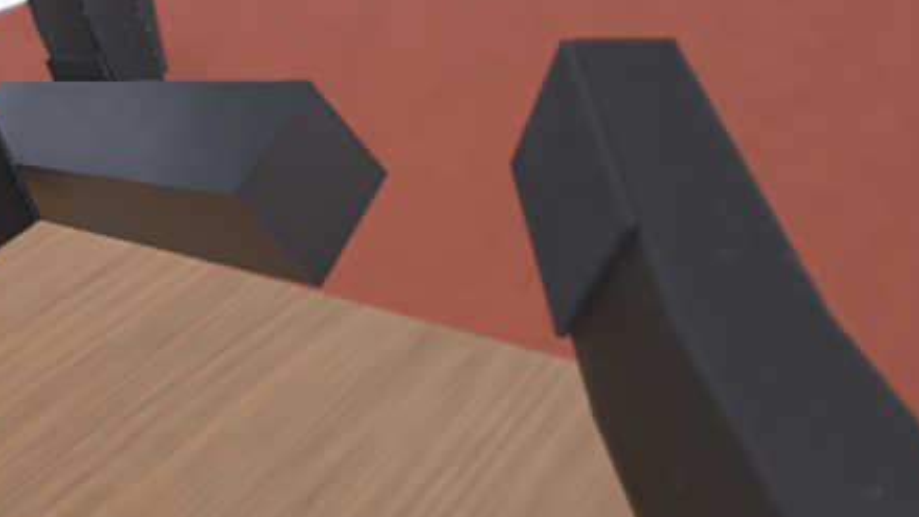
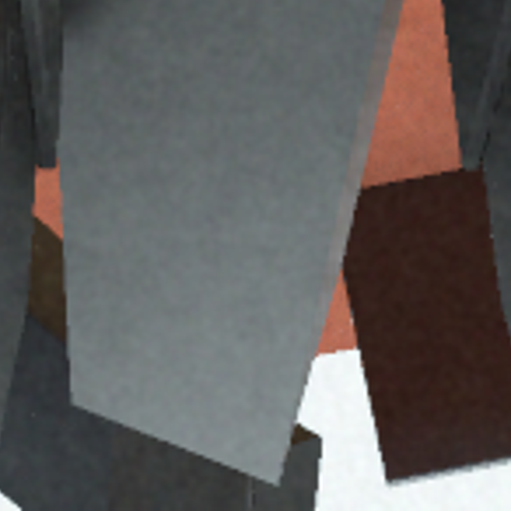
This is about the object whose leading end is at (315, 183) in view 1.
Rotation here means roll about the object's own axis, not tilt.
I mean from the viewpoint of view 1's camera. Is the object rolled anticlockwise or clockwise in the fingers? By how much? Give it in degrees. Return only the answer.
19.8° anticlockwise
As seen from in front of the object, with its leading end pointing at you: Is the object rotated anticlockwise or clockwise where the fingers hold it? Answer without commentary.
Anticlockwise
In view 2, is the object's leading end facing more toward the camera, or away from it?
Away
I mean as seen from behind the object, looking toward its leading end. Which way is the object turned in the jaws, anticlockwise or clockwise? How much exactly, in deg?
19.8° clockwise
